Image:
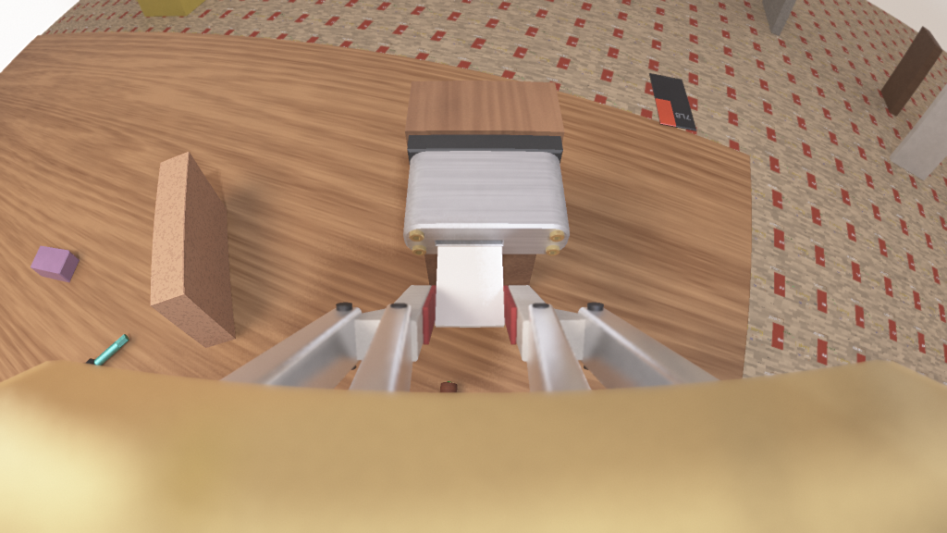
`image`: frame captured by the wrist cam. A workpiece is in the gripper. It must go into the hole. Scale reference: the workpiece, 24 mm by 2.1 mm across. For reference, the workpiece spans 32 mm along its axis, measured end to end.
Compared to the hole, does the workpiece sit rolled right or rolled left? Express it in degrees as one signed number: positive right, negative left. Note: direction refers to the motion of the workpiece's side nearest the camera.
0.0

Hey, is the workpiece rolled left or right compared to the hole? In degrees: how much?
0.0°

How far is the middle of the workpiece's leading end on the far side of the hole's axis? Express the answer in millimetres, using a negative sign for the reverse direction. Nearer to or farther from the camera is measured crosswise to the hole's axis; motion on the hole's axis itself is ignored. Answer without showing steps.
-0.4

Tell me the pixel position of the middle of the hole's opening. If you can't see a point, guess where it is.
(469, 243)

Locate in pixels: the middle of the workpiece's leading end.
(469, 247)

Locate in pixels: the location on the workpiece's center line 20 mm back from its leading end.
(469, 295)

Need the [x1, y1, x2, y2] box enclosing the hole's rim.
[435, 240, 502, 245]

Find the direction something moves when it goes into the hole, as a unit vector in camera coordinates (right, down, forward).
[0.00, -0.87, 0.48]

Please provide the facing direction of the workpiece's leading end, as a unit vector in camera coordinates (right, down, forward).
[0.00, -0.88, 0.48]

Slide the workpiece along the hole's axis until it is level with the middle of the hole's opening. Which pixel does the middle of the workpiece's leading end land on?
(469, 242)
